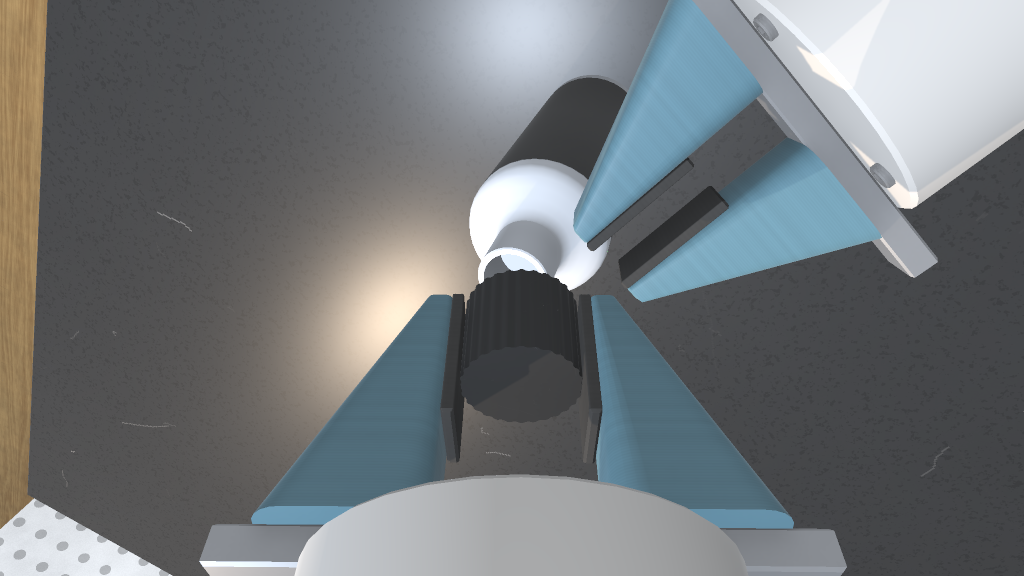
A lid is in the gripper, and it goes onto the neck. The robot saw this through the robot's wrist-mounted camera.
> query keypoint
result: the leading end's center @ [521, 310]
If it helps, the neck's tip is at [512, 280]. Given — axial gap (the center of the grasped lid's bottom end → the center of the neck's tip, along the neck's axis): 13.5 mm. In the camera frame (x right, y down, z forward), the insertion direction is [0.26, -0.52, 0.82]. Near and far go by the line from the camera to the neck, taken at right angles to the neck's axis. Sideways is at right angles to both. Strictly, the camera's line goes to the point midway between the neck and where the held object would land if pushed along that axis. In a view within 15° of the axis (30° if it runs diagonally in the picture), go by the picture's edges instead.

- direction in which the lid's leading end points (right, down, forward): [0.01, -0.69, 0.72]
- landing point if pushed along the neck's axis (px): [537, 275]
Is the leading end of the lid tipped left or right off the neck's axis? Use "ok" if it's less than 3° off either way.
left
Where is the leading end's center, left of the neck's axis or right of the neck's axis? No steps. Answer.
right
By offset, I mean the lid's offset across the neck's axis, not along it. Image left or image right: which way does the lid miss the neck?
Image right
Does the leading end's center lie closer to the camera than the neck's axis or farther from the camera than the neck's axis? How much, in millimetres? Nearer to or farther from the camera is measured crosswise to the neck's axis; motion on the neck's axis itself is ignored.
closer, 4.0 mm
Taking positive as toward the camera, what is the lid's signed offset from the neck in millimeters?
+4.0 mm
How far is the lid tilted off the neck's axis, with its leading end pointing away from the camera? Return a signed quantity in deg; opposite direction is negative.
-5.7
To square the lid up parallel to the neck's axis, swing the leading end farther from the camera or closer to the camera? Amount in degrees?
farther, 5.7°
